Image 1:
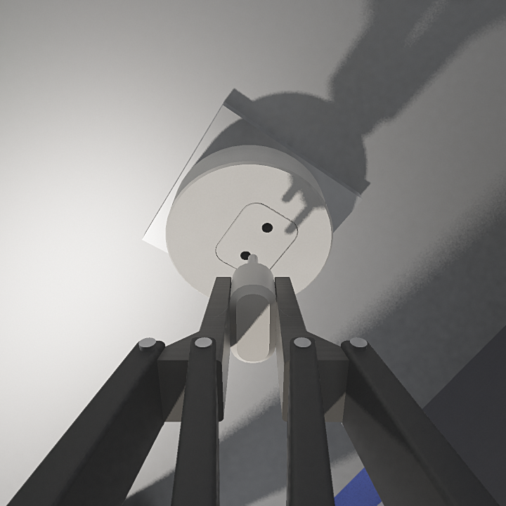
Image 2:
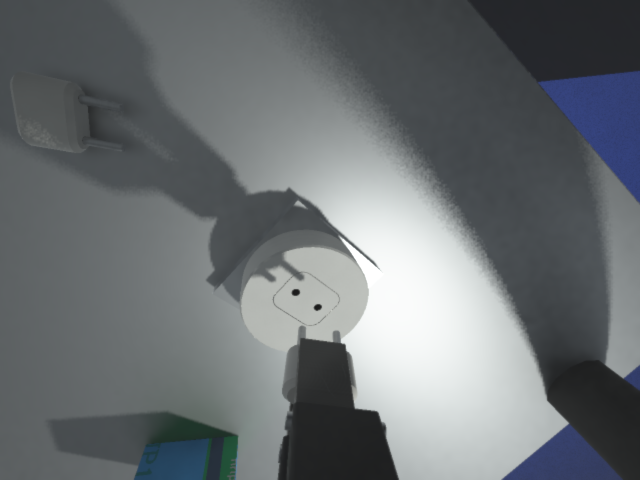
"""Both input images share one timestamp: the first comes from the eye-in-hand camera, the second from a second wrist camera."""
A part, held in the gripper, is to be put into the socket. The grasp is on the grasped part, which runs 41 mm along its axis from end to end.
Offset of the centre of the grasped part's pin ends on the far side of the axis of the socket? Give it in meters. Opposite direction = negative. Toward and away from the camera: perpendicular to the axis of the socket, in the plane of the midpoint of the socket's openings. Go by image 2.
0.0030
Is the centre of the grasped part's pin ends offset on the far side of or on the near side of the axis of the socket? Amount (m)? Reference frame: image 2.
0.0030 m to the far side
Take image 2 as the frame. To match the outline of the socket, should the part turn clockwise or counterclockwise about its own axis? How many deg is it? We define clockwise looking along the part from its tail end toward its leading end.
34° clockwise
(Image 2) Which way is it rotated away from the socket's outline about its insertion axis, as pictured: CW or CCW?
CCW
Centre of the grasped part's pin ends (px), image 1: (252, 278)
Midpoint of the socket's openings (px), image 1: (256, 242)
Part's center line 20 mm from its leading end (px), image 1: (252, 299)
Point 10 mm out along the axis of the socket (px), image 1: (256, 252)
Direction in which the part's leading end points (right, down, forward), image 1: [0.00, -0.38, 0.93]
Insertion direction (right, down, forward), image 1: [-0.01, -0.53, 0.85]
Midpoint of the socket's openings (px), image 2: (307, 300)
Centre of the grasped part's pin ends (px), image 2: (319, 330)
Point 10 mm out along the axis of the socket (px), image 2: (309, 310)
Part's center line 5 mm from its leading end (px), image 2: (319, 336)
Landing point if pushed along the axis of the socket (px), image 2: (312, 302)
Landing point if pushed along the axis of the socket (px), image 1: (252, 248)
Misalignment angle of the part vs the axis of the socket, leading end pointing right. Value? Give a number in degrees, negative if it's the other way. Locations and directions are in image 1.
0
